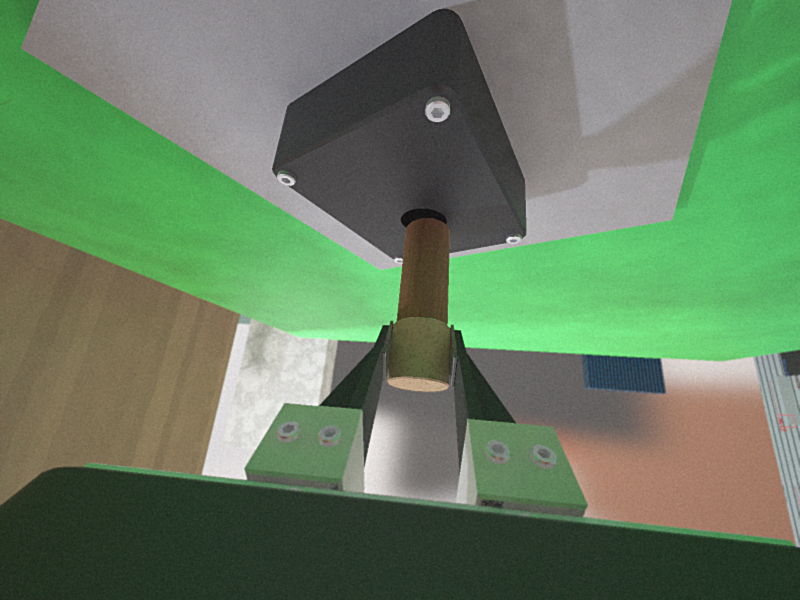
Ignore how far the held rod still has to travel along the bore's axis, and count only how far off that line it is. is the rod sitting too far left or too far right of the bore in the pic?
too far right

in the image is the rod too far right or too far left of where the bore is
too far right

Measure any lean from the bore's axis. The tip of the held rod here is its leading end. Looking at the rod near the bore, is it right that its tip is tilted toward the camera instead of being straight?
No

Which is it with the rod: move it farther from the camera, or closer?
Move it closer to the camera, 4.1 mm.

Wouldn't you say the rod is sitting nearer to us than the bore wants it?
No
